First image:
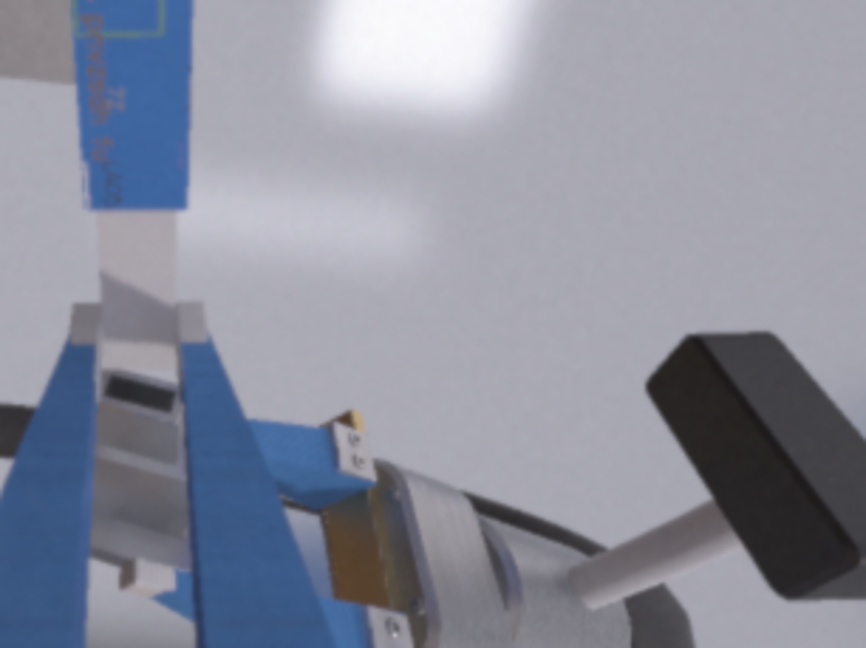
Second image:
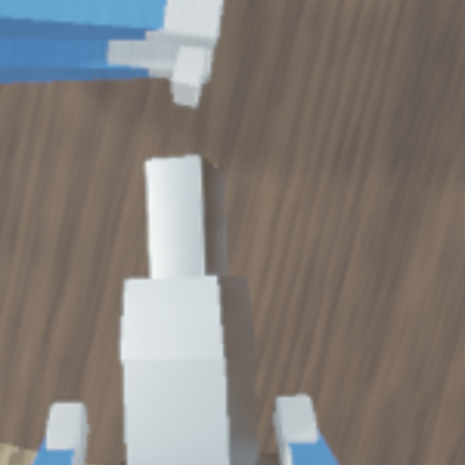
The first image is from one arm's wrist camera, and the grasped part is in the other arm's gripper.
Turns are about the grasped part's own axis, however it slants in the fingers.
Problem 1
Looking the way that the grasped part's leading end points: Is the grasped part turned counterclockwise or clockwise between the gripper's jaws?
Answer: Counterclockwise

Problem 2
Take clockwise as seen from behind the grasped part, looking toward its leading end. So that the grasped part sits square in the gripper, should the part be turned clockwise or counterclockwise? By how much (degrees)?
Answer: 14.9 degrees clockwise

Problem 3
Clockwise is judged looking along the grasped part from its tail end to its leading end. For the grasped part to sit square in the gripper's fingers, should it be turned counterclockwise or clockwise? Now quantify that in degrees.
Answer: 14.9 degrees clockwise
